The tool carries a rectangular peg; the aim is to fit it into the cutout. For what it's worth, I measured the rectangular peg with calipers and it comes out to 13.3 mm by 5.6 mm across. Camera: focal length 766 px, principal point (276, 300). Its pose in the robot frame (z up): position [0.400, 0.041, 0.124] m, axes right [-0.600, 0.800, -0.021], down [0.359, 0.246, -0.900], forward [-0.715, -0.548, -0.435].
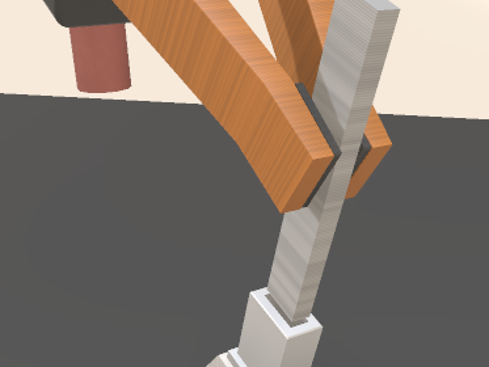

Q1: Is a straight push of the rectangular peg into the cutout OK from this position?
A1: Yes. It's lined up and straight, so push it straight in.
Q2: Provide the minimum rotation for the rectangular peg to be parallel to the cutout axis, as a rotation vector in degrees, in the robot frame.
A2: [0, 0, 0]
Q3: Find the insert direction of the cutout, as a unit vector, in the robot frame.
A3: [-0.12, -0.33, -0.94]
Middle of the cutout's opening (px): (286, 308)
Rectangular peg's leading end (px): (287, 302)
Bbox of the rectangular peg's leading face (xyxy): [266, 284, 309, 322]
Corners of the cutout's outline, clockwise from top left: (264, 295), (281, 289), (308, 321), (290, 327)
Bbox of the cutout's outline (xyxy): [264, 289, 308, 327]
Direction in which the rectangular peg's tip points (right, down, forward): [-0.18, 0.72, 0.67]
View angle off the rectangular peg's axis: 48 degrees
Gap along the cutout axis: 2.1 mm
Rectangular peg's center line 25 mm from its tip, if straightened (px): (306, 230)
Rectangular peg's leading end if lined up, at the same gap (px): (287, 302)
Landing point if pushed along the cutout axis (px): (286, 308)
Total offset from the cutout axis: 0.1 mm
